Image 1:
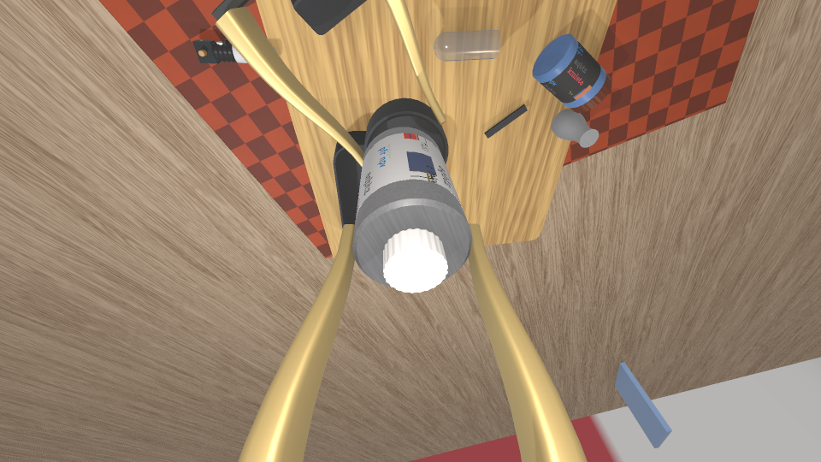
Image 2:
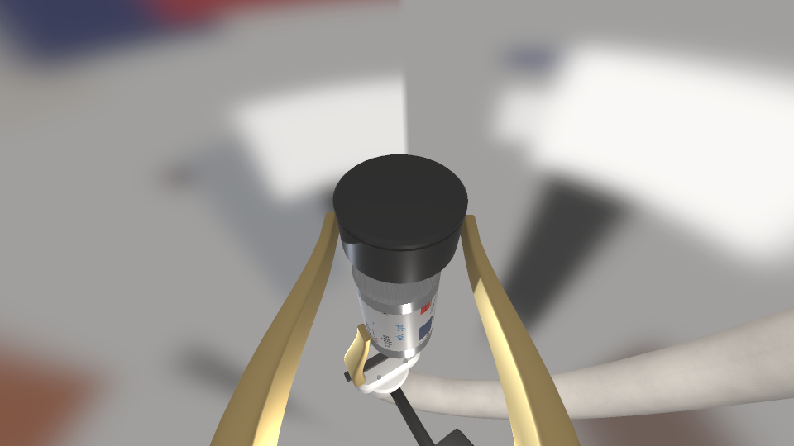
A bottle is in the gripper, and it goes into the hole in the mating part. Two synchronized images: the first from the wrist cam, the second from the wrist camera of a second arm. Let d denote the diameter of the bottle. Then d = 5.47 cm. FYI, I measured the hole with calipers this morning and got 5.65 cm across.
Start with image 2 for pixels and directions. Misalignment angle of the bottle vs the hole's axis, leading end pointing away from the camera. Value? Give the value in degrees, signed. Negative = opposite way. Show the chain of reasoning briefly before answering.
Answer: Leading end at x=396, y=262
50 mm back along its center line: x=398, y=302
If it were straight, that would be at x=396, y=300
The difference has a component of 1.8 px toward the camera
At about 1.25 px/mm, that's 1.8 / 1.25 = 1.4 mm
Its back end leans asin(1.4 / 50) = 2° that way, so its leading end points away from the camera
=> 2
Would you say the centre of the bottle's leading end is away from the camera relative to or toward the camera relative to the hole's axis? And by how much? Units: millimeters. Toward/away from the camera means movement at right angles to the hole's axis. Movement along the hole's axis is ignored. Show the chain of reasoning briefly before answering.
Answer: Image 2: leading end at x=396, y=262, hole at x=399, y=233
Image 1: leading end at x=402, y=165, hole at x=406, y=154
Let g be the gap along the axis, d the offset away from image 2's camera, and s the offset to the right in image 2
s ≈ -1.7 mm
In image 2 it looks 17.8 mm out along the axis: 0.65 g - 0.76 d - 0.01 s = 17.8
In image 1 it looks 7.0 mm out along the axis: 0.44 g + 0.81 d - 0.39 s = 7.0
Solving: g = 22.3 mm, d = -4.3 mm
=> 4.3 mm toward
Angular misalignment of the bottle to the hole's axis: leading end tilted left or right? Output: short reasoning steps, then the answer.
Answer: Leading end at x=396, y=262
50 mm back along its center line: x=398, y=302
If it were straight, that would be at x=396, y=300
The difference has a component of 2.2 px right
At about 1.35 px/mm, that's 2.2 / 1.35 = 1.6 mm
Its back end leans asin(1.6 / 50) = 2° that way, so its leading end points left
=> left
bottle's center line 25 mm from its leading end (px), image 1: x=405, y=183
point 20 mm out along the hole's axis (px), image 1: x=407, y=167
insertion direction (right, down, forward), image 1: [-0.06, -0.65, 0.76]
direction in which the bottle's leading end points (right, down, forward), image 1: [-0.08, -0.62, 0.78]
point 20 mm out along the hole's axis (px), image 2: x=399, y=254
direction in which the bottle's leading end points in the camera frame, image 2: [-0.03, -0.70, -0.72]
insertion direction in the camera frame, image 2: [0.01, -0.67, -0.74]
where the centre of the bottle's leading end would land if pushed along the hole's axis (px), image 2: x=396, y=239
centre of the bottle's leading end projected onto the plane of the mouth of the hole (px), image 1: x=401, y=151
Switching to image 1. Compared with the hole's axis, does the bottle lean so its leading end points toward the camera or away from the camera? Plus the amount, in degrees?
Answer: 2° away
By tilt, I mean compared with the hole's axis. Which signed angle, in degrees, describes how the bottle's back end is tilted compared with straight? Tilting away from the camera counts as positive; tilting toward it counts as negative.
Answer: -2°
